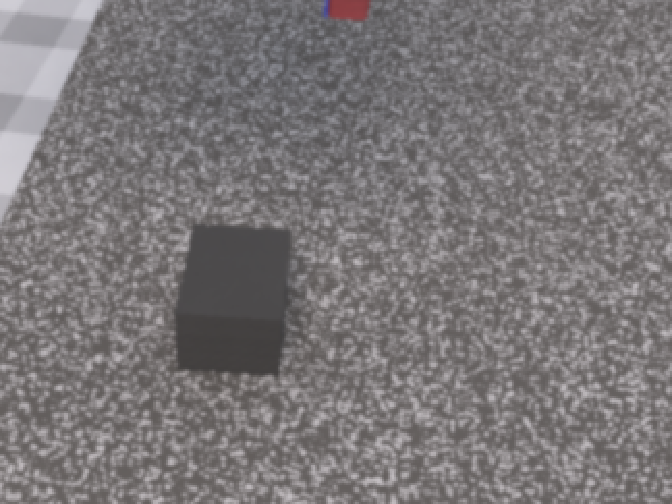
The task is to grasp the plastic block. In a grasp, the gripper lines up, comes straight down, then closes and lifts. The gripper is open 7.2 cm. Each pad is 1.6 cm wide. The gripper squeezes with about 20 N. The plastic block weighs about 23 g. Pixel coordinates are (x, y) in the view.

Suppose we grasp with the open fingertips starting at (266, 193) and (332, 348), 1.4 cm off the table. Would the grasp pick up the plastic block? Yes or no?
No
